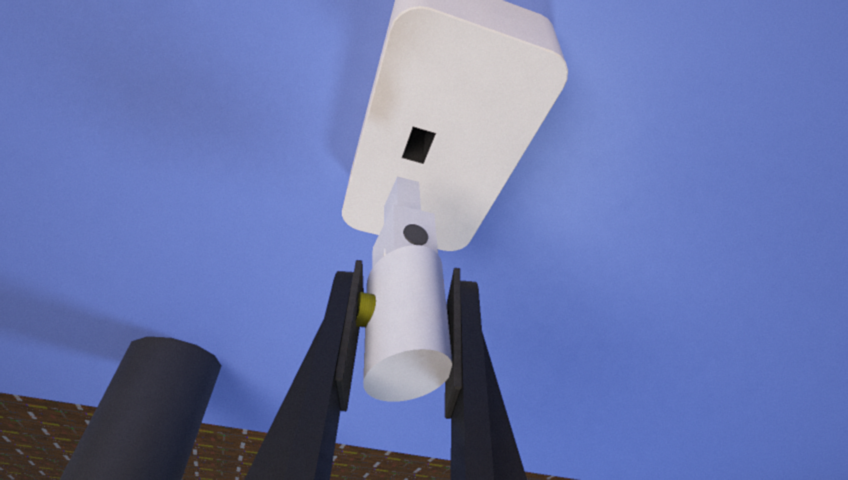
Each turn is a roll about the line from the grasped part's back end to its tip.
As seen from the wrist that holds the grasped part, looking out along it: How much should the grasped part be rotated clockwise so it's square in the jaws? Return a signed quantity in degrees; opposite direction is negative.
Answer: -17

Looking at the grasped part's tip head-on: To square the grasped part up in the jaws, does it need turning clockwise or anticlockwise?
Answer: Clockwise

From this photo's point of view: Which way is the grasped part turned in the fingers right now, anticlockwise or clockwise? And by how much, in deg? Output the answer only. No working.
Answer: Clockwise, 17°
